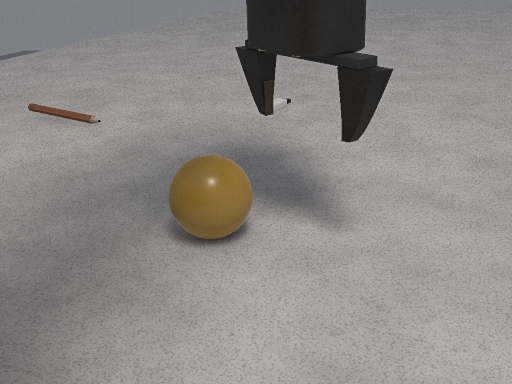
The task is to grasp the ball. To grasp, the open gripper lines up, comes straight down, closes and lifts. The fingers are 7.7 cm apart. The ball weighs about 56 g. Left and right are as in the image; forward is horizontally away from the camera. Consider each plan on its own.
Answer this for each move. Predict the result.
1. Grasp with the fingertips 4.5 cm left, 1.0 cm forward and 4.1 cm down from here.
It slips out as the fingers close.
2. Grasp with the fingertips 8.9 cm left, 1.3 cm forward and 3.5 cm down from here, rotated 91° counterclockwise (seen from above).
A finger catches its edge, and pushes it aside.
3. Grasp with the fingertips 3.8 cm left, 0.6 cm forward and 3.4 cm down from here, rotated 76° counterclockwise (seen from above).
A finger hits the ball on the way in.
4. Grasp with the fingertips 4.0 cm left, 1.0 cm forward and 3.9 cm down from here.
A finger catches its edge, and pushes it aside.
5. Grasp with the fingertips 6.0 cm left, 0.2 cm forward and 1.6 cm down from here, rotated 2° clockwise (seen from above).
The fingers miss it, and close on air.
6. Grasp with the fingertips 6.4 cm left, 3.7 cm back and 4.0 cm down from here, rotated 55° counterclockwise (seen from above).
The fingers miss it, and close on air.
